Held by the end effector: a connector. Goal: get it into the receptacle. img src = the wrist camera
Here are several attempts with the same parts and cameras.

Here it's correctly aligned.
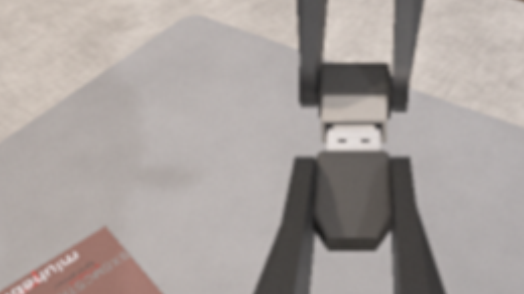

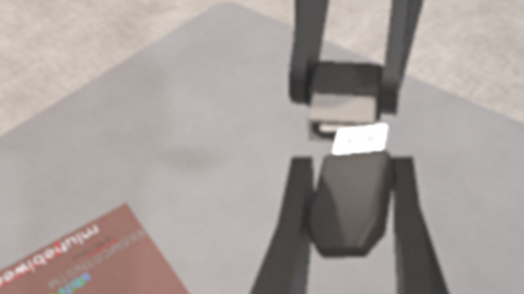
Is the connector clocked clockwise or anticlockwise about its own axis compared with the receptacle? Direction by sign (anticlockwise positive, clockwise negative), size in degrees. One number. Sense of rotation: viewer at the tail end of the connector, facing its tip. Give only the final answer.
21
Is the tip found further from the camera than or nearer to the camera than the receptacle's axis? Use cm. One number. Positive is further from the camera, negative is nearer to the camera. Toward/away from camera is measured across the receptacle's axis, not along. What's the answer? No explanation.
-0.32
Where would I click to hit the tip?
(365, 132)
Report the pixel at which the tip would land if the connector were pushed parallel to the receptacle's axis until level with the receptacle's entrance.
(366, 127)
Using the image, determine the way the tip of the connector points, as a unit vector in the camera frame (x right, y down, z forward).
[0.17, -0.67, 0.72]

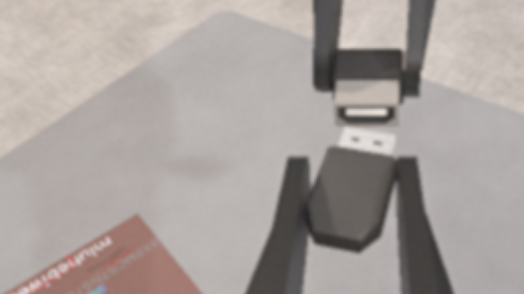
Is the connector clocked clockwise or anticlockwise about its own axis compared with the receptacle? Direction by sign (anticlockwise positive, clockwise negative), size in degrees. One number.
-2
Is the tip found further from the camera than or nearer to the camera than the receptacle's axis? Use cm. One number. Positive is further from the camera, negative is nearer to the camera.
0.14
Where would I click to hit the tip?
(370, 136)
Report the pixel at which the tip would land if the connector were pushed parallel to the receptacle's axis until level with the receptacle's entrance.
(371, 119)
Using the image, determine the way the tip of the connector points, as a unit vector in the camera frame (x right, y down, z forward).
[0.23, -0.55, 0.80]

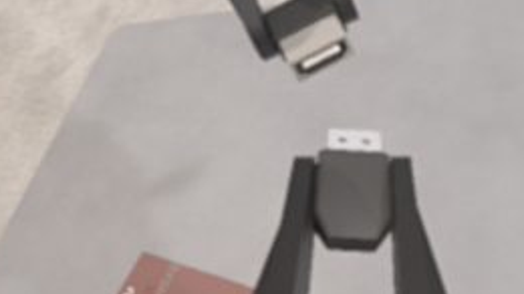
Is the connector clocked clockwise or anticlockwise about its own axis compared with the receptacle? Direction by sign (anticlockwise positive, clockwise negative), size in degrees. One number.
-24
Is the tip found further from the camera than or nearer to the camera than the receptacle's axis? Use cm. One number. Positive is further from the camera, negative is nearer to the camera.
1.21
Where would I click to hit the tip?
(354, 135)
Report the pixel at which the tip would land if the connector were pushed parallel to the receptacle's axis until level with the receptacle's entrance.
(330, 87)
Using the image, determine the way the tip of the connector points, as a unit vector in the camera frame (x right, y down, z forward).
[0.00, -0.57, 0.82]

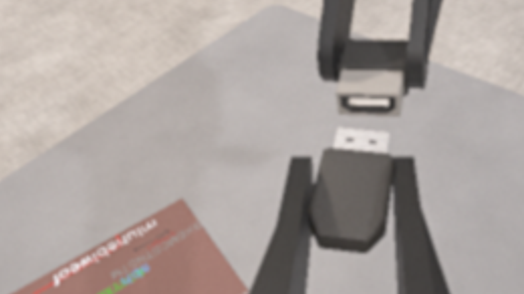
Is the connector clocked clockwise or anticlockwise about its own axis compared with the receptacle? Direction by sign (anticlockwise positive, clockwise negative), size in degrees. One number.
-5
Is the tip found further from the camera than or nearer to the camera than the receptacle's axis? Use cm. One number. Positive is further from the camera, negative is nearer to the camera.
0.15
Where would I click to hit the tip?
(363, 135)
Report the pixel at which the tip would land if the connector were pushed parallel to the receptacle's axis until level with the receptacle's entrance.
(368, 108)
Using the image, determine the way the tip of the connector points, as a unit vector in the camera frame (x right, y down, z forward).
[0.14, -0.57, 0.81]
